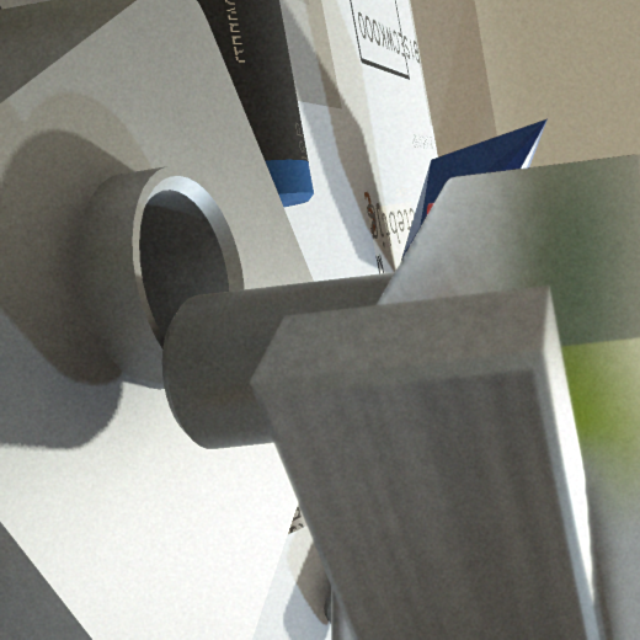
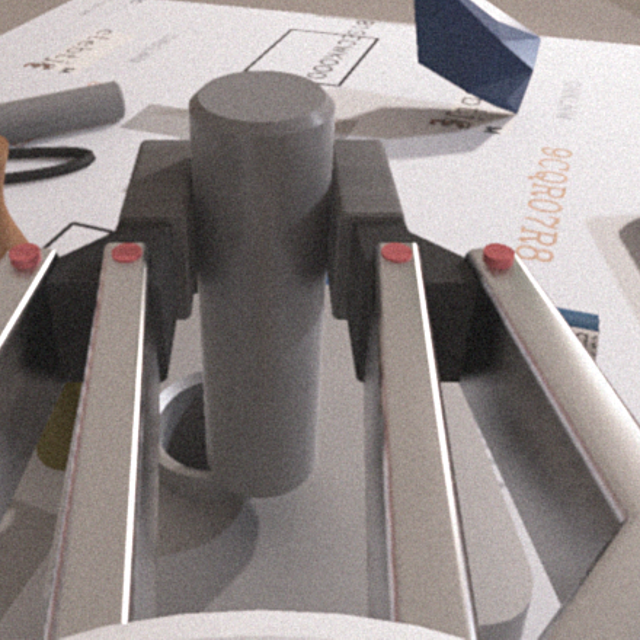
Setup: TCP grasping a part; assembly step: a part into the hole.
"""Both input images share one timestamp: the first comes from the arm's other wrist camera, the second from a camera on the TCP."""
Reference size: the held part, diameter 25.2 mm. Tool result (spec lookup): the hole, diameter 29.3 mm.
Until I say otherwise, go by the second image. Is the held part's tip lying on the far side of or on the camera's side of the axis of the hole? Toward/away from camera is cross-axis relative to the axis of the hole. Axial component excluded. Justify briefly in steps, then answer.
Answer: The second image: tip at (261, 456), hole at (215, 416)
The first image: tip at (198, 372), hole at (197, 274)
Let g be the gap along the axis, d the offset away from the second image's camera, and s the offset to the right in the second image
s ≈ 10.2 mm
In the second image it looks -10.1 mm out along the axis: 0.69 g + 0.73 d - 0.03 s = -10.1
In the first image it looks -2.7 mm out along the axis: 0.89 g + 0.4 d + 0.23 s = -2.7
Solving: g = 0.6 mm, d = -14.0 mm
Answer: Camera's side
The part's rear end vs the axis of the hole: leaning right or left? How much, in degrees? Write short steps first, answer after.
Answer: Tip at (261, 456)
50 mm back along its center line: (261, 283)
If it were straight, that would be at (252, 284)
The difference has a component of 9.2 px right
At about 5.07 px/mm, that's 9.2 / 5.07 = 1.8 mm
Its rear end leans asin(1.8 / 50) = 2° that way, so its tip points left
Answer: Right, 2°
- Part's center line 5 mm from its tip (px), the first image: (227, 369)
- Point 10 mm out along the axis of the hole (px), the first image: (254, 265)
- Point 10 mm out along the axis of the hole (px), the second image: (212, 387)
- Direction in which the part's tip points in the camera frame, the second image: [0.00, 0.85, 0.52]
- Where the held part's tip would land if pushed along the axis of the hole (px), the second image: (261, 458)
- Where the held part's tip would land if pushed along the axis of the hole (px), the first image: (195, 373)
